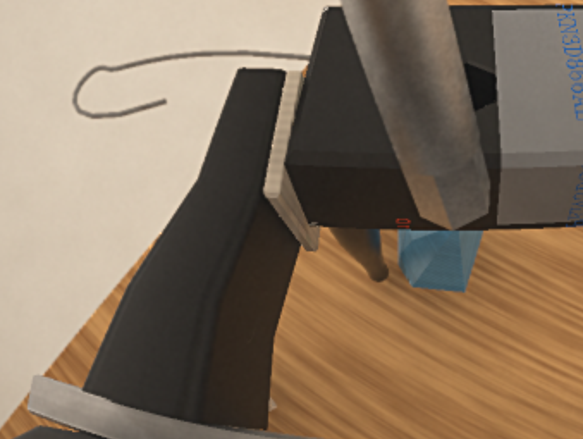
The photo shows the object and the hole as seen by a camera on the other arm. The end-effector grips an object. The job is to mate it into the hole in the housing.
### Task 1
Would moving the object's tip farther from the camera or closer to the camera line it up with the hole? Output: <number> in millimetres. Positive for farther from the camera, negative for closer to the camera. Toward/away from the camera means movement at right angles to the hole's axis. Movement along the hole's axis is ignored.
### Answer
19

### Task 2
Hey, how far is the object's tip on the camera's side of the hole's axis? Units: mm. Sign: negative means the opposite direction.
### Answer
19

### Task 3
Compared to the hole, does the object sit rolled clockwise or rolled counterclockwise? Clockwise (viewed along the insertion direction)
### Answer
clockwise

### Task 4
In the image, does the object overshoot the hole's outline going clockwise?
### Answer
Yes.

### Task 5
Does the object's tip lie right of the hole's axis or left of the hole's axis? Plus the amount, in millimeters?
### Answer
left, 1 mm

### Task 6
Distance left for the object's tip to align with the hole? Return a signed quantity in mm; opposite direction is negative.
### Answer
-1

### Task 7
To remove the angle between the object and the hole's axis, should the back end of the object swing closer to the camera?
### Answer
yes

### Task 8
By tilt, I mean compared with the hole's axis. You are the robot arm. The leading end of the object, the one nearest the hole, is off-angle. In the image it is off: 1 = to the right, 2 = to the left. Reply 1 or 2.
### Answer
1

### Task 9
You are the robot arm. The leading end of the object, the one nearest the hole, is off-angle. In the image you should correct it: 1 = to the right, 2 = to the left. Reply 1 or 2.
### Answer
2

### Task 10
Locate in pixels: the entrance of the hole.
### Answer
[467, 85]

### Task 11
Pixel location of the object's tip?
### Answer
[456, 202]

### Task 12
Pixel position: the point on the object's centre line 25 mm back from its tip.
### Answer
[401, 26]

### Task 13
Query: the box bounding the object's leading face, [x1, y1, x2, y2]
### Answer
[427, 179, 485, 227]

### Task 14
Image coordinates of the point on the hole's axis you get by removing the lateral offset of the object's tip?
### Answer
[467, 80]

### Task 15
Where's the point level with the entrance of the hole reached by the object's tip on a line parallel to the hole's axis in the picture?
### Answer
[456, 207]

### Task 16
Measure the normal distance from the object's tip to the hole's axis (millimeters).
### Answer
20 mm
